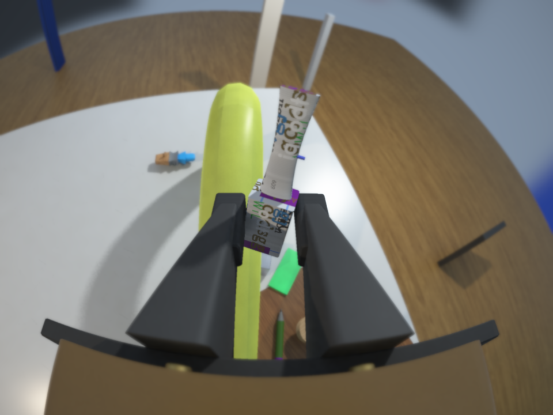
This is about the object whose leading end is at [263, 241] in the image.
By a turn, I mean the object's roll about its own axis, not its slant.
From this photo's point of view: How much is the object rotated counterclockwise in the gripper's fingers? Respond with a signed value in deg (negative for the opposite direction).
-15
